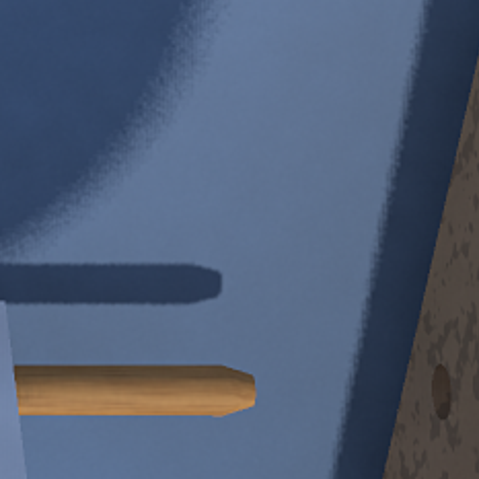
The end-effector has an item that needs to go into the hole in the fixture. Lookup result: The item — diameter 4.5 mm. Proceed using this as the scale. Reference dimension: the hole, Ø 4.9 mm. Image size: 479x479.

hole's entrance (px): (441, 392)
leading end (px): (252, 390)
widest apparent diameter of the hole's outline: 56 px
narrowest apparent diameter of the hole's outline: 19 px
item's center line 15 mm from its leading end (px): (83, 390)
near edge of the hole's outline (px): (451, 392)
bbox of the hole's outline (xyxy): [431, 364, 451, 420]
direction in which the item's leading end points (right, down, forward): [1.00, 0.00, 0.00]
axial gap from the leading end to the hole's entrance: 16.8 mm
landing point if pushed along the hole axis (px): (441, 390)
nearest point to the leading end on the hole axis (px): (252, 392)
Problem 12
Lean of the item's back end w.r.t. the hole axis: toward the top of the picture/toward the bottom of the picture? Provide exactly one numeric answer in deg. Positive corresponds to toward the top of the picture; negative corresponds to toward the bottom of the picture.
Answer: 0
